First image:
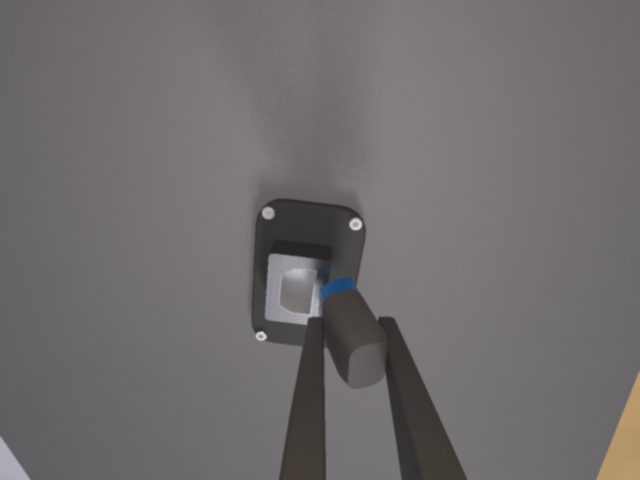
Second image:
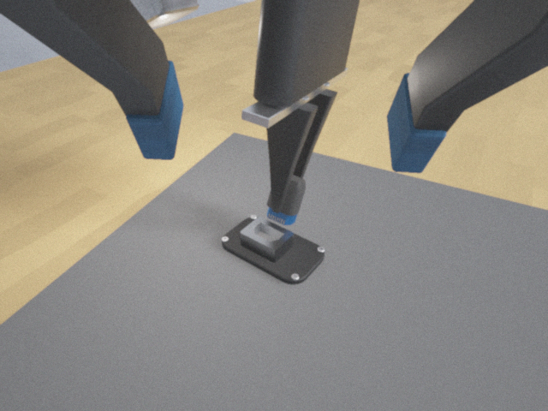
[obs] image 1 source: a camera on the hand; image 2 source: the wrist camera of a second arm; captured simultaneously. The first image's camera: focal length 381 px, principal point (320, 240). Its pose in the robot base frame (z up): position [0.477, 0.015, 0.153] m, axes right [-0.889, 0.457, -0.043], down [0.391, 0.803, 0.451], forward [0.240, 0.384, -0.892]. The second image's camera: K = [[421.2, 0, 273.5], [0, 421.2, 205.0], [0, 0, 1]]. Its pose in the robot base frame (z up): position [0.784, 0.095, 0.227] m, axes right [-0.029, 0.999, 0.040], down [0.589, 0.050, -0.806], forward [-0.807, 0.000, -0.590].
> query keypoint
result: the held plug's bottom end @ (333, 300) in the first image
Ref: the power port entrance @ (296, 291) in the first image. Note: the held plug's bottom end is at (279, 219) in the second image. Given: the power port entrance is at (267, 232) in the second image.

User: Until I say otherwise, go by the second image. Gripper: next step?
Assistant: Tilt the held plug's back end 12 degrees to the left and 16 degrees nearer to the camera, pivoting on its tip. Roll it 7 degrees clockwise, as seen from its back end. Shift the held plug 9.1 mm to the left and 13.3 mm nearer to the camera. Then push it straight in.
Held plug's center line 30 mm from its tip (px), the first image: (360, 352)
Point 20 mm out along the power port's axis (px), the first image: (291, 321)
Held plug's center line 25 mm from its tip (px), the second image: (287, 190)
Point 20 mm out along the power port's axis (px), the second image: (267, 211)
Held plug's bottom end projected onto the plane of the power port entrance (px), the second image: (279, 222)
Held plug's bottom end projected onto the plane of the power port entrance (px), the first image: (333, 296)
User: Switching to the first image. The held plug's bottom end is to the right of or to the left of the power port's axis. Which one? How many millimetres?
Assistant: Right, 16.1 mm
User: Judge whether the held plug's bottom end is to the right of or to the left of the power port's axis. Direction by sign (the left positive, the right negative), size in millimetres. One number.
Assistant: -16.1
